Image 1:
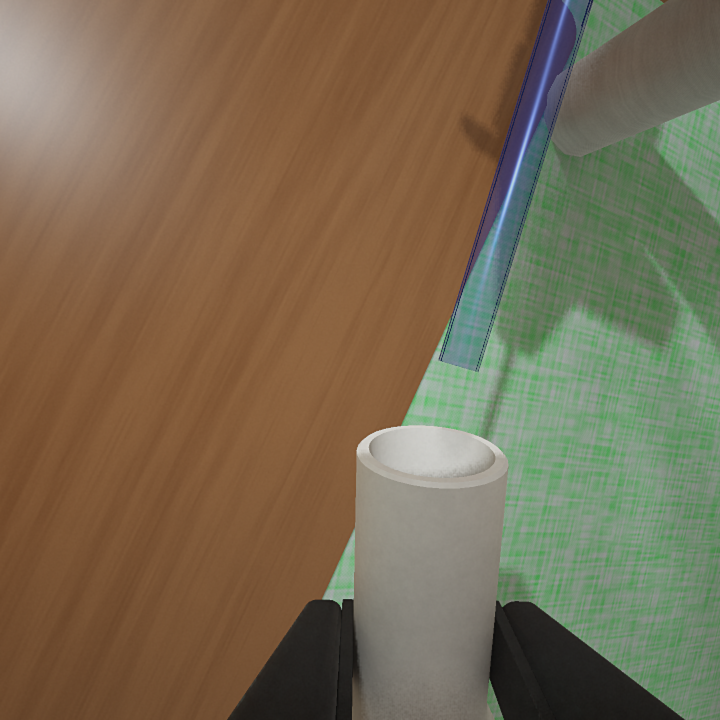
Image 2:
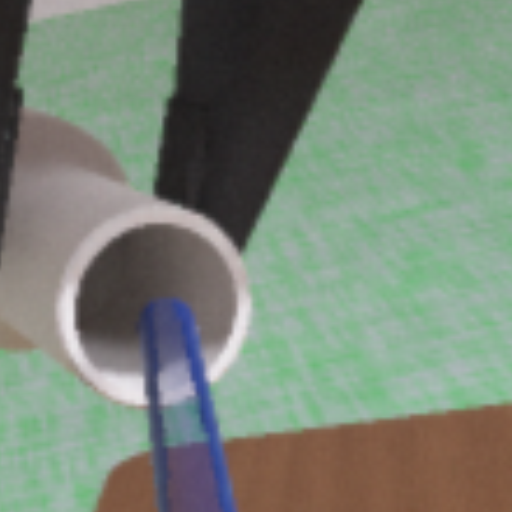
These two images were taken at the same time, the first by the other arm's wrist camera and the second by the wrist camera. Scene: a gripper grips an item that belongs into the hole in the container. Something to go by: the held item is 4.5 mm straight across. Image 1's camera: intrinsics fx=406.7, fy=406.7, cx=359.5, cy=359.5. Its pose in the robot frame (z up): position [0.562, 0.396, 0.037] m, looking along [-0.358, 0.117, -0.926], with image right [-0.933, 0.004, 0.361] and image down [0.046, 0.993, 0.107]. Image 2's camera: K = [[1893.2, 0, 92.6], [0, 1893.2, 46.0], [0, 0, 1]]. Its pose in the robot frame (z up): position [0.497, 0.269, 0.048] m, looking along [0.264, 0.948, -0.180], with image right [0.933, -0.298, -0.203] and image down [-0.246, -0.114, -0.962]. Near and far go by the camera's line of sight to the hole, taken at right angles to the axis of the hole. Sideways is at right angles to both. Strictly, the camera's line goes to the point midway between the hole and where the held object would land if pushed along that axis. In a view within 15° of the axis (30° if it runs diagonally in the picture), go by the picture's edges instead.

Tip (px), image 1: (458, 366)
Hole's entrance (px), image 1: (430, 449)
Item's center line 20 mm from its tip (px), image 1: (512, 187)
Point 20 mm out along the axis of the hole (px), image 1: (440, 270)
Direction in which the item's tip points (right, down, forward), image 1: [-0.28, 0.96, 0.05]
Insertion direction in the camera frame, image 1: [-0.02, 0.98, 0.18]
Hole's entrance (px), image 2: (156, 308)
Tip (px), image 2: (167, 325)
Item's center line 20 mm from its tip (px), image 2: (180, 411)
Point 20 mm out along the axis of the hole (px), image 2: (244, 359)
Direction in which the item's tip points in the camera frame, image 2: [-0.01, -0.14, 0.99]
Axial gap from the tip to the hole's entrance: 9.8 mm
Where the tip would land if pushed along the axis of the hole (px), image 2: (128, 303)
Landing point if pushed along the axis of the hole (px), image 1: (452, 450)

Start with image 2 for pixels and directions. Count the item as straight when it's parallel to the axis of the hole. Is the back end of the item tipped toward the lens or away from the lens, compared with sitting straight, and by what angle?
Toward the lens, 11°

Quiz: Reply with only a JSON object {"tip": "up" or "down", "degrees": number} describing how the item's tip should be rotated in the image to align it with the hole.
{"tip": "down", "degrees": 13}

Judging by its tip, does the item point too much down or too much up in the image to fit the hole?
up

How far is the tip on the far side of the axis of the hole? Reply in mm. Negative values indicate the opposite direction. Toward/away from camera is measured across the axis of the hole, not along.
-2.4

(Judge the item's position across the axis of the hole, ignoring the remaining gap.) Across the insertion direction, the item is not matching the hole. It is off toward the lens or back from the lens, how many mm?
Toward the lens, 2.4 mm.
